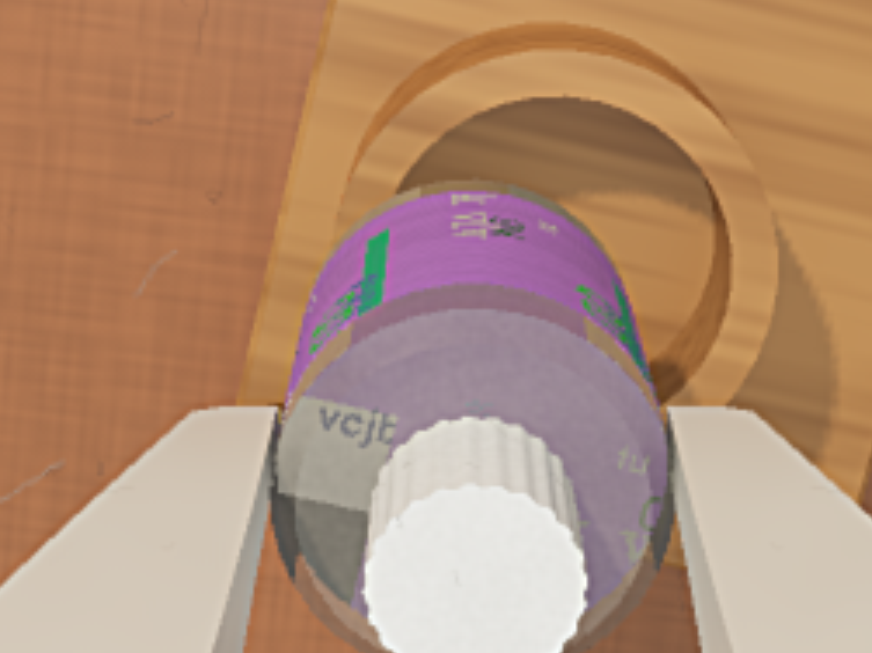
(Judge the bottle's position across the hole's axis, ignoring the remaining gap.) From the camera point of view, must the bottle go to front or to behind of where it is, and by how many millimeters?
To front, 2.3 mm
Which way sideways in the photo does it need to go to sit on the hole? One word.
right
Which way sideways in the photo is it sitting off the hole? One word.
left
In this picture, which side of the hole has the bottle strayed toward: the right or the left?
It has strayed toward the left.
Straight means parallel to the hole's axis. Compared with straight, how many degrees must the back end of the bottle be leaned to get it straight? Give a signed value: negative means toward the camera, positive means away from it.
-3°
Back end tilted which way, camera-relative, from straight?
Away from the camera.
